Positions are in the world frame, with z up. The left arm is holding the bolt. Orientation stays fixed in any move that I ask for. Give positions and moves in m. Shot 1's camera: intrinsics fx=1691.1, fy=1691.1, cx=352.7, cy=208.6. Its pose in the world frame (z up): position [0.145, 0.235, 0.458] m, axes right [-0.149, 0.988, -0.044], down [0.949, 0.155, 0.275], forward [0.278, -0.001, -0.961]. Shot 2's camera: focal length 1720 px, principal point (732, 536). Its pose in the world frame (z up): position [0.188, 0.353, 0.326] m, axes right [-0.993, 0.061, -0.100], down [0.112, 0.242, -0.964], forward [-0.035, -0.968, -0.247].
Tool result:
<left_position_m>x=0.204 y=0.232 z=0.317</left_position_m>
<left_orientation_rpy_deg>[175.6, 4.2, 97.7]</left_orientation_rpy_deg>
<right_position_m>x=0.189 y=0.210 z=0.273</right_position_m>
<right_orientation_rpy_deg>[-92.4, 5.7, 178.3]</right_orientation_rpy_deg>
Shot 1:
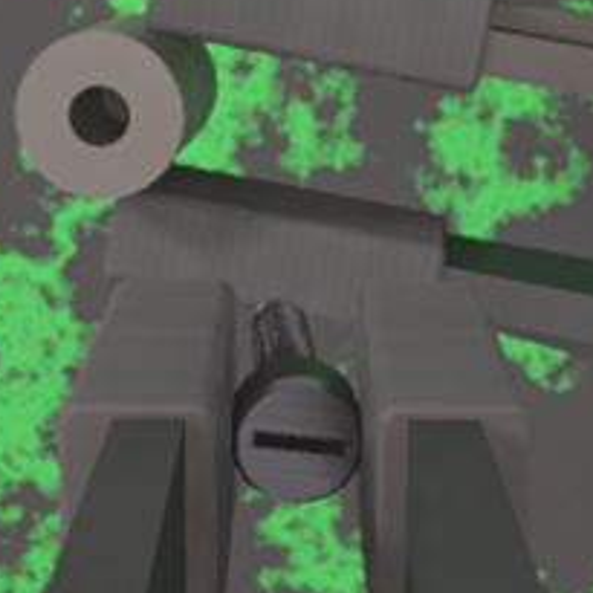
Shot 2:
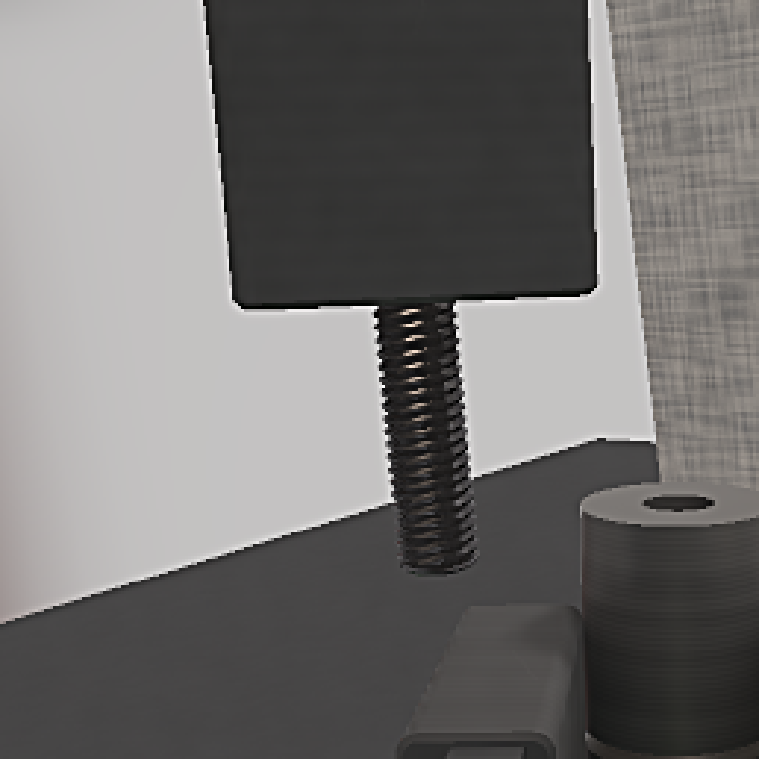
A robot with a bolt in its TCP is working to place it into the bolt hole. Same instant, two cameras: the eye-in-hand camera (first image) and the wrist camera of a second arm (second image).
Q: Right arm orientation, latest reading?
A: [-92.4, 5.7, 178.3]
